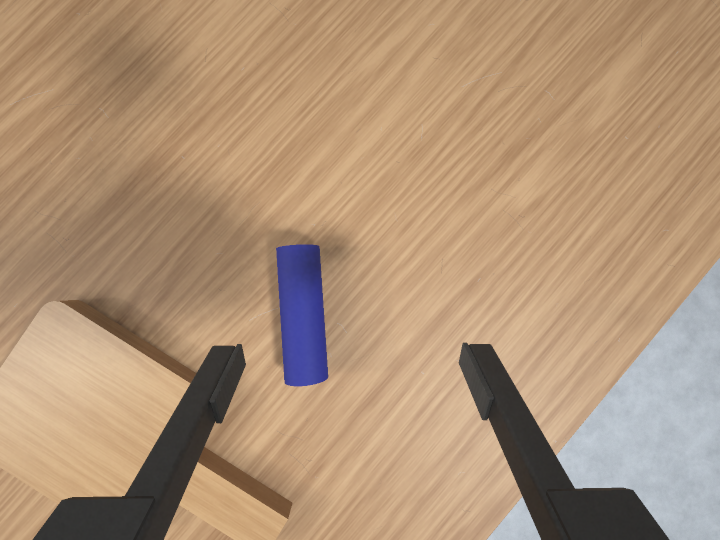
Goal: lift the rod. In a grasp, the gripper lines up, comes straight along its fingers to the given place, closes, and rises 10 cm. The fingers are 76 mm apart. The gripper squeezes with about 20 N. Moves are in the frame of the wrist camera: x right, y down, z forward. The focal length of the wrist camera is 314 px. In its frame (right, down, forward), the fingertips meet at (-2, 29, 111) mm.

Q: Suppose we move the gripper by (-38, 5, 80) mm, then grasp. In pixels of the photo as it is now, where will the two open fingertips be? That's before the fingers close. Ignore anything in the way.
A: (229, 327) and (355, 326)

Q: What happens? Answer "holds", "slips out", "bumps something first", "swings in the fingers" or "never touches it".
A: holds

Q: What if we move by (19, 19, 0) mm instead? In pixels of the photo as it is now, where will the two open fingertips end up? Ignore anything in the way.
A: (299, 409) and (514, 406)

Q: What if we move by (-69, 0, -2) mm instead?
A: (43, 355) and (265, 353)

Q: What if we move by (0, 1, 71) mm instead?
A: (289, 322) and (421, 321)

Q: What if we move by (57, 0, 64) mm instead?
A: (389, 323) and (525, 322)

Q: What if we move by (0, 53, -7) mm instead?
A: (236, 519) and (466, 515)

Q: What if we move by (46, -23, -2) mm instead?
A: (377, 287) and (594, 286)

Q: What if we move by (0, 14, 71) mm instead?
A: (289, 345) and (421, 344)
